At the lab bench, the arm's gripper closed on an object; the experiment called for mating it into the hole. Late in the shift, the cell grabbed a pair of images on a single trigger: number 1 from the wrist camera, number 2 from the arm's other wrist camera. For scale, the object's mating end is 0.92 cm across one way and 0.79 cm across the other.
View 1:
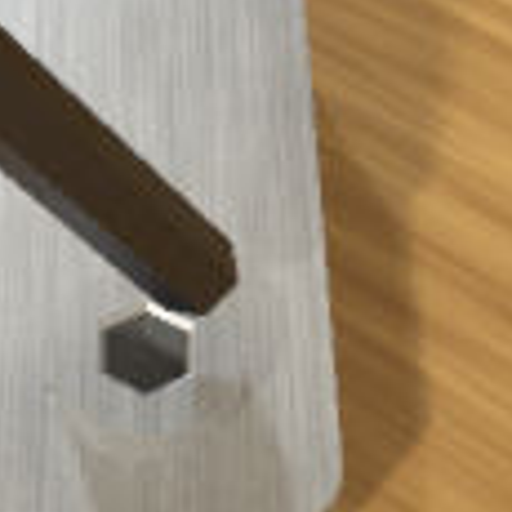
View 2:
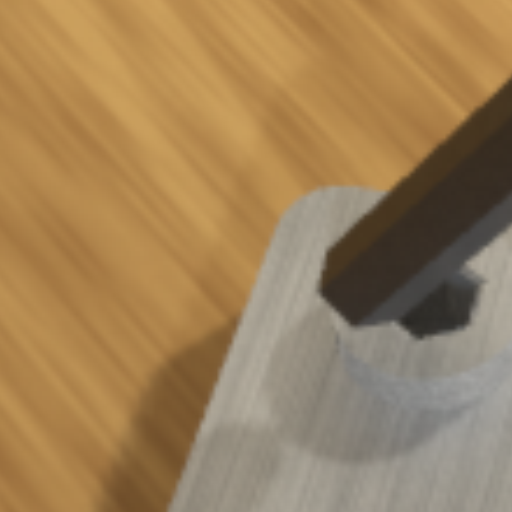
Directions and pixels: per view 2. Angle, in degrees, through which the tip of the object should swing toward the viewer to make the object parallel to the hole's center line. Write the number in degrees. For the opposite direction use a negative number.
+12
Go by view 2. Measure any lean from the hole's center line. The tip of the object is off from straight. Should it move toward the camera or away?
toward
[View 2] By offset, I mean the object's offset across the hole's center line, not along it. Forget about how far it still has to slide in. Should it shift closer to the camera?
No
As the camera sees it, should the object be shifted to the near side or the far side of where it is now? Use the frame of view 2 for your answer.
the far side
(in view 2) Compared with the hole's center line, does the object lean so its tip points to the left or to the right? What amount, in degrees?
29 deg left
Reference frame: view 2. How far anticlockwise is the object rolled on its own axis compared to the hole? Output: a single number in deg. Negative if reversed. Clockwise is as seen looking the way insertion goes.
+6
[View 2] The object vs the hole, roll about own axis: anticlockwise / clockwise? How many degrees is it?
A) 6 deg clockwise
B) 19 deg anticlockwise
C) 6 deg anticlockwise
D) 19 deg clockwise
C
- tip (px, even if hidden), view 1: [201, 279]
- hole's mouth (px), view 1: [146, 348]
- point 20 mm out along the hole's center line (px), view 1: [148, 235]
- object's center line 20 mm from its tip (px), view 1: [89, 178]
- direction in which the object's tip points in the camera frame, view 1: [0.62, 0.50, 0.60]
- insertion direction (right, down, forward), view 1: [0.13, 0.60, 0.79]
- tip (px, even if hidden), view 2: [359, 288]
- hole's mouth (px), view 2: [430, 295]
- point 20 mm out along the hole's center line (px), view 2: [415, 174]
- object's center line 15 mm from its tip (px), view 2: [434, 221]
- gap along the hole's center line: 6 mm
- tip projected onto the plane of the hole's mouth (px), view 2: [365, 323]
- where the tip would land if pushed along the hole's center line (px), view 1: [199, 312]
